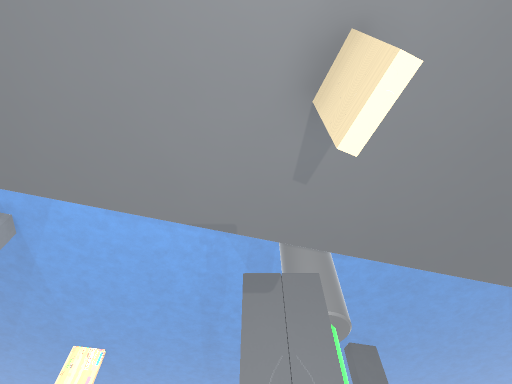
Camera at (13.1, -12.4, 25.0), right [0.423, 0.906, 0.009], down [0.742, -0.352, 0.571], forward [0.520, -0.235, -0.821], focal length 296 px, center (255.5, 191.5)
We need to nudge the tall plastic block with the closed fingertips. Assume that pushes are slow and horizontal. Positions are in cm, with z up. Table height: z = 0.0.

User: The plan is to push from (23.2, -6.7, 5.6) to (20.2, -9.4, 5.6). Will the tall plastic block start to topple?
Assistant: Yes.
